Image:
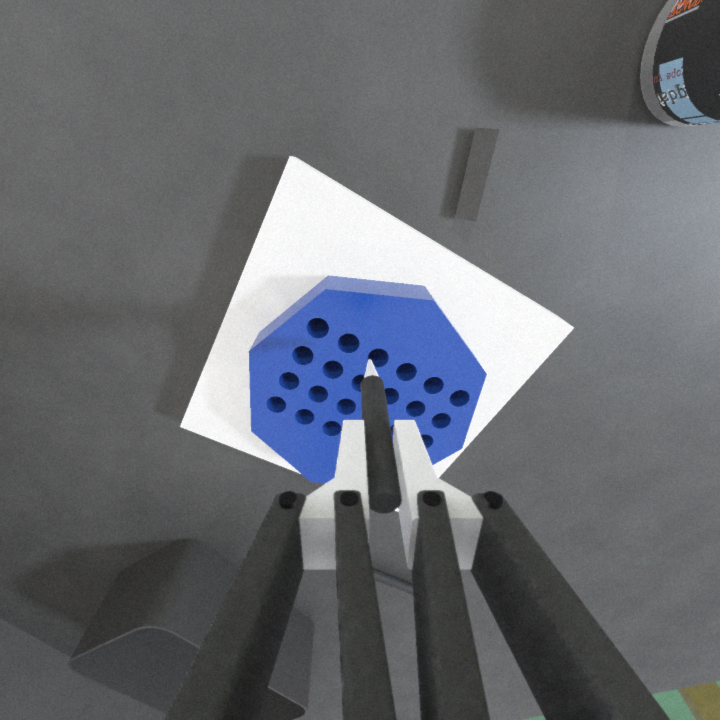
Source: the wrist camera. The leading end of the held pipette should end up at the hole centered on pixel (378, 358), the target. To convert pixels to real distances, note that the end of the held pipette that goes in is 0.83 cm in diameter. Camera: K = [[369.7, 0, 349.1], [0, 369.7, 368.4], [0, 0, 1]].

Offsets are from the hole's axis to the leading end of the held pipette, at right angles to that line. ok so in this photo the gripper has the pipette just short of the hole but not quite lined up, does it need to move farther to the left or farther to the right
farther to the right

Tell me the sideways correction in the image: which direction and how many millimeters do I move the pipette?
Right, 4.6 mm

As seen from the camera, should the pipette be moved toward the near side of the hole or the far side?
far
